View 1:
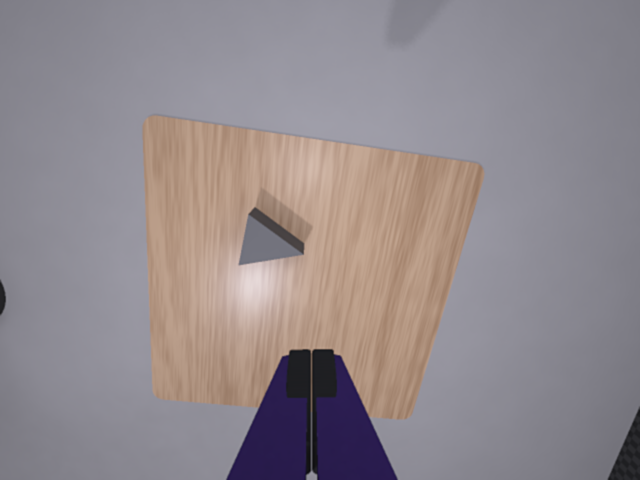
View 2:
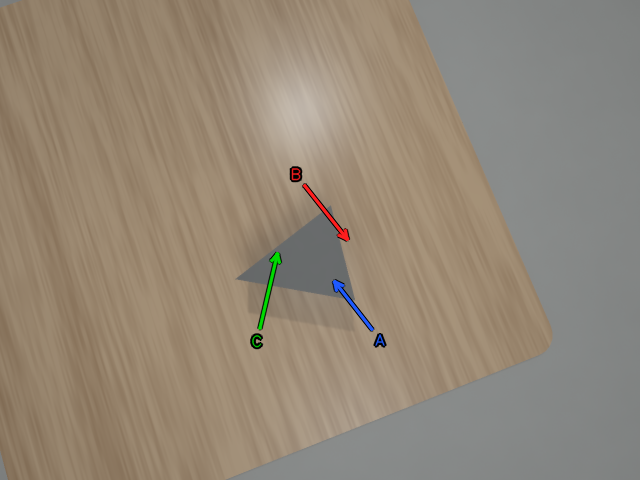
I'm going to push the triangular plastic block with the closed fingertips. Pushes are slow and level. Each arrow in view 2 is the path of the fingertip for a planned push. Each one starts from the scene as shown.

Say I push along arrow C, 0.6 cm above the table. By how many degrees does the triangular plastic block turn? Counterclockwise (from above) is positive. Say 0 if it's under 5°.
-49

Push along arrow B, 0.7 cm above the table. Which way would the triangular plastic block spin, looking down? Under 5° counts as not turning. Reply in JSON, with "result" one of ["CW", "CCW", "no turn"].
{"result": "CW"}
